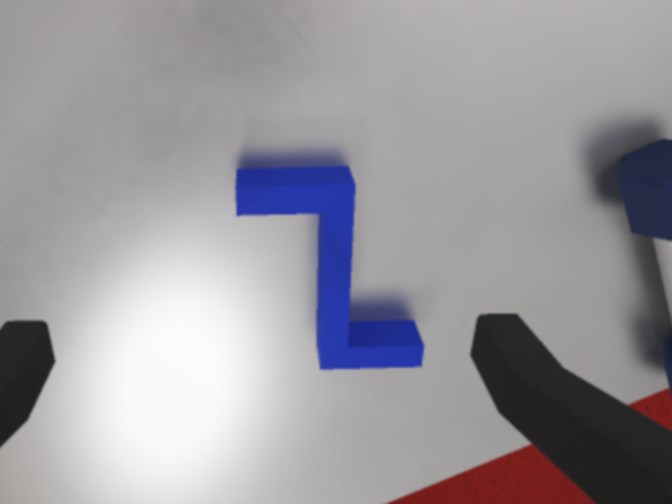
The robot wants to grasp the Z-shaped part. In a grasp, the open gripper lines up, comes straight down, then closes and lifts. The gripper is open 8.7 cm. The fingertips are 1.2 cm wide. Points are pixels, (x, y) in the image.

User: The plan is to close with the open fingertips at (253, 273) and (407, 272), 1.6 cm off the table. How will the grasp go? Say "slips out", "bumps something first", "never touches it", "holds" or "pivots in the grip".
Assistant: holds
